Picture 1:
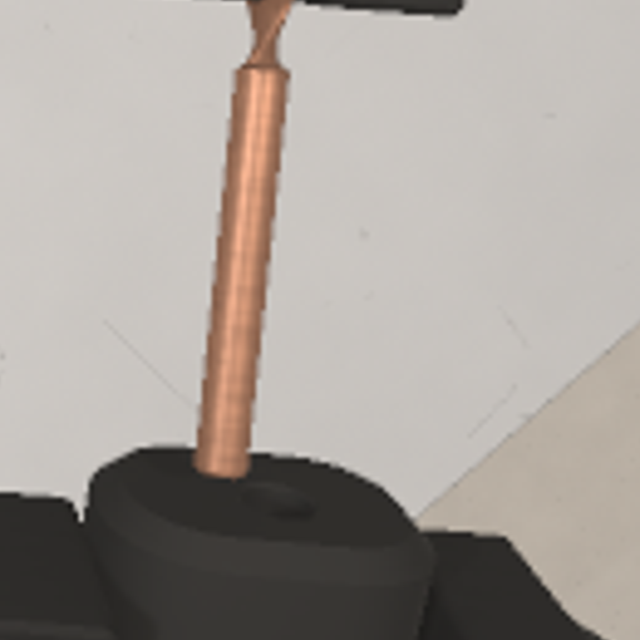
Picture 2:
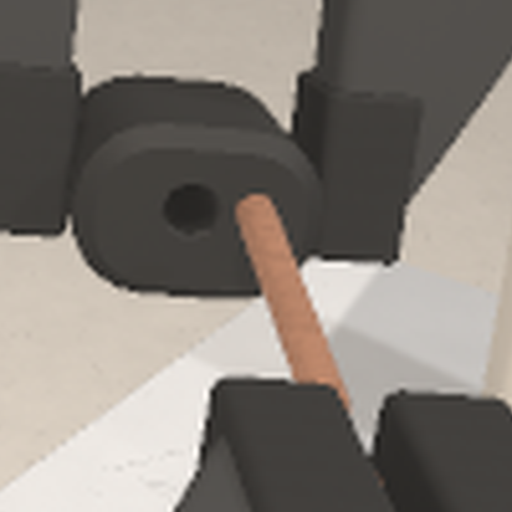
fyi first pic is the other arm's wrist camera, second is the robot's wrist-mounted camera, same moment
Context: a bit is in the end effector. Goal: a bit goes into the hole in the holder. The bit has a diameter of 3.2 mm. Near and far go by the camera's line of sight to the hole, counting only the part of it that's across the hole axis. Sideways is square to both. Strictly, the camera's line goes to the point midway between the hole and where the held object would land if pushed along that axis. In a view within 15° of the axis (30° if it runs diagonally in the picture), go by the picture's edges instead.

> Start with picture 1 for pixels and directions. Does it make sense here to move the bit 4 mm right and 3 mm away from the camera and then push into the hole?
No. Swing the bit's rear end 5 degrees right and 11 degrees toward the camera, pivoting on its leading end. Then make that move, and push it straight in.
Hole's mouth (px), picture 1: x=278, y=500
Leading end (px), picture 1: x=220, y=473
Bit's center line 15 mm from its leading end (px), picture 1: x=244, y=236
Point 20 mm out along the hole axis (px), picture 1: x=340, y=203
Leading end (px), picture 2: x=254, y=209
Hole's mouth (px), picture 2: x=191, y=210
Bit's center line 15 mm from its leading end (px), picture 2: x=294, y=318
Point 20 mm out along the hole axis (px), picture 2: x=243, y=311
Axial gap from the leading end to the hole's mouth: 2 mm
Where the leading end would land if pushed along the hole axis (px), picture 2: x=247, y=199
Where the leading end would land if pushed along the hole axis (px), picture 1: x=213, y=505
